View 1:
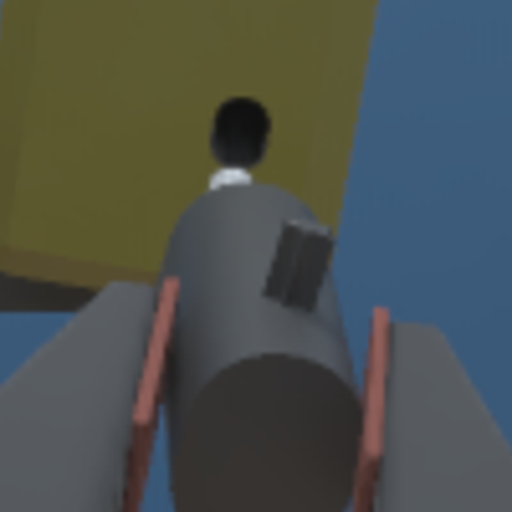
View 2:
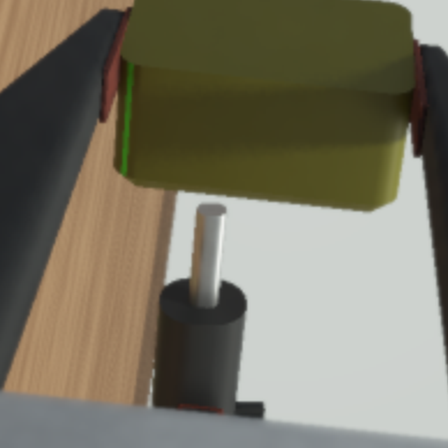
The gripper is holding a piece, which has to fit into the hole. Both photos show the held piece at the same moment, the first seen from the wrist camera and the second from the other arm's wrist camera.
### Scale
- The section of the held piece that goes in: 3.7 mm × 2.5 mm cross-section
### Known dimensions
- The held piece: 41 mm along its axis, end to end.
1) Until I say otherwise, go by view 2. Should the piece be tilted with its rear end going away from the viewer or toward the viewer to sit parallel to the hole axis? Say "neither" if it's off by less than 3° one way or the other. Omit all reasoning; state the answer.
toward

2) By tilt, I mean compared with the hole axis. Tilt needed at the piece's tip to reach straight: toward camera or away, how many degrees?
Away, 6°

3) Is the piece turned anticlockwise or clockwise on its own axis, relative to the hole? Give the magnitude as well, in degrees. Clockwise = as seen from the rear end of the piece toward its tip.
clockwise, 7°

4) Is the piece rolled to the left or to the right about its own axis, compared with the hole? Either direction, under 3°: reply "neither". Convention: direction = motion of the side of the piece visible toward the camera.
right
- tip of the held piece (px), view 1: [228, 198]
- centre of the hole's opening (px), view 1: [240, 133]
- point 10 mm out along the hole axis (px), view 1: [231, 181]
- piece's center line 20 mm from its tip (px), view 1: [246, 315]
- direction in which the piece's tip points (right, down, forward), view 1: [-0.08, -0.41, 0.91]
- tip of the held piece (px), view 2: [211, 209]
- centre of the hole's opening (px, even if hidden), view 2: [228, 137]
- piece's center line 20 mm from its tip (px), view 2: [199, 336]
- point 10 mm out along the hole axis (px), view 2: [220, 211]
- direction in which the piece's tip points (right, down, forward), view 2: [0.10, -0.81, -0.58]
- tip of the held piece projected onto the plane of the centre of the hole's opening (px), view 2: [219, 136]
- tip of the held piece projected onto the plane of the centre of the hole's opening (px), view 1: [237, 151]
